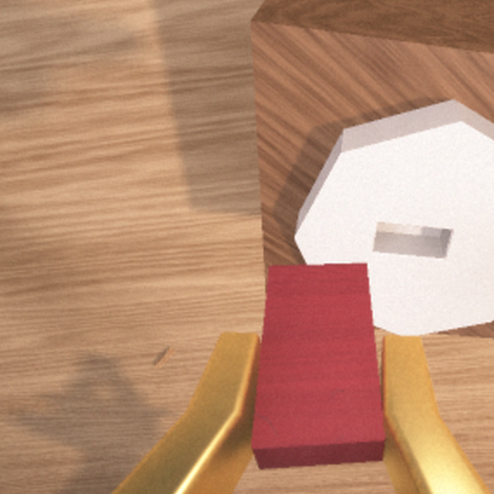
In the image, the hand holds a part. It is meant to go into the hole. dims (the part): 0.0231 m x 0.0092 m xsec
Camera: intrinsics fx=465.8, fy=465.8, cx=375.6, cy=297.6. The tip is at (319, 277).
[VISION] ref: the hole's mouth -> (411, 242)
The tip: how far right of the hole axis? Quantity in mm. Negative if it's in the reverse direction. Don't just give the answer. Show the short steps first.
Tip at (319, 277), hole at (411, 242)
Gap along the axis ≈ 54.1 mm
Pushed straight in, it lands at (332, 167)
Its miss has a component of 77.8 px left
Scale that way ≈ 2.85 px/mm
Offset = 77.8 / 2.85 = 27.3 mm
So: -27.3

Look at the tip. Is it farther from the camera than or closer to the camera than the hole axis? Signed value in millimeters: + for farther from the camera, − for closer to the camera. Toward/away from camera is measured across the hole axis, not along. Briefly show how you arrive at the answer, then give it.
Tip at (319, 277), hole at (411, 242)
Gap along the axis ≈ 54.1 mm
Pushed straight in, it lands at (332, 167)
Its miss has a component of 75.0 px closer to the camera
Scale that way ≈ 2.43 px/mm
Offset = 75.0 / 2.43 = 30.9 mm
So: -30.9

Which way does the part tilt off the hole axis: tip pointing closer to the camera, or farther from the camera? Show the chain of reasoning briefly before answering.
Tip at (319, 277)
30 mm back along its center line: (320, 382)
If it were straight, that would be at (307, 377)
The difference has a component of 5.7 px farther from the camera
At about 3.01 px/mm, that's 5.7 / 3.01 = 1.9 mm
Its tail end leans asin(1.9 / 30) = 4° that way, so its tip points closer to the camera
So: Closer
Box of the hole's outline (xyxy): [372, 223, 452, 259]
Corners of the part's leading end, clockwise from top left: (269, 264), (367, 261), (366, 288), (274, 291)
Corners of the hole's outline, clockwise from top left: (377, 223), (452, 230), (443, 259), (372, 253)
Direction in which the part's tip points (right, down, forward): [-0.08, -0.74, 0.67]
